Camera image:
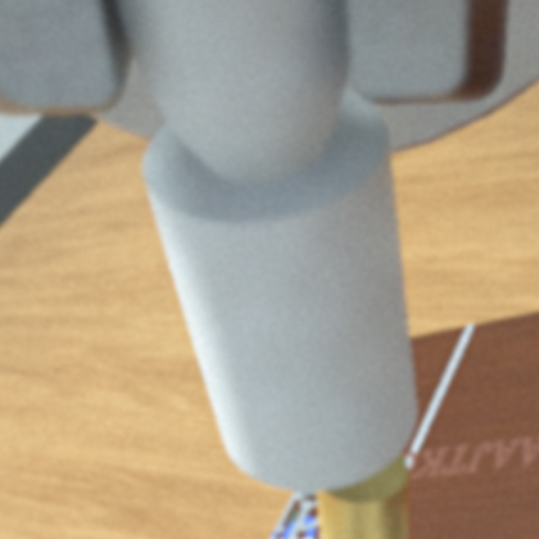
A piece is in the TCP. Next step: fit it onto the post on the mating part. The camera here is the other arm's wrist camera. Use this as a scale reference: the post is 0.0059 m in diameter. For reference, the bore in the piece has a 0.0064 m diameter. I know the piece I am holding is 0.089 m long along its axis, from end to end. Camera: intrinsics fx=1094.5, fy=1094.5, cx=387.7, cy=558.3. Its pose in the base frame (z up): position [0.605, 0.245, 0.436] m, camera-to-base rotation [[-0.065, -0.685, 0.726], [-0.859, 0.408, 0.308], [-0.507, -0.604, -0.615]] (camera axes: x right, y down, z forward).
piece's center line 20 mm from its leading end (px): (258, 114)
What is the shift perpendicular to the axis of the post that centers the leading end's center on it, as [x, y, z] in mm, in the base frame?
[-0.3, -2.1, -1.2]
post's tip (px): (361, 470)
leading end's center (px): (320, 421)
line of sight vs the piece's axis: 45.7 degrees
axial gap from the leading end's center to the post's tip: 4 mm
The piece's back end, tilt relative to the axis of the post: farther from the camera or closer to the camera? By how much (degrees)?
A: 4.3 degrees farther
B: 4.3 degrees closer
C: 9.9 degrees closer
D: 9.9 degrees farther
B
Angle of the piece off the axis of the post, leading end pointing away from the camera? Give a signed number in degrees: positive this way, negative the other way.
4.3
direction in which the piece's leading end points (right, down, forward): [0.09, 0.61, 0.79]
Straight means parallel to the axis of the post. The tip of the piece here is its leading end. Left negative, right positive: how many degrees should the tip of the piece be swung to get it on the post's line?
-5.0°
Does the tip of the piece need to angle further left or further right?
Further left
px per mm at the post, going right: 15.8
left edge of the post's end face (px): (315, 473)
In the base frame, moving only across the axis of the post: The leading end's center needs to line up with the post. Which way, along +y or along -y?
-y
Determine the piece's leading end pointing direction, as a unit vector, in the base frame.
[0.15, 0.41, -0.90]
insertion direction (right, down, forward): [0.01, 0.67, 0.74]
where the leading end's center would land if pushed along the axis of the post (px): (324, 469)
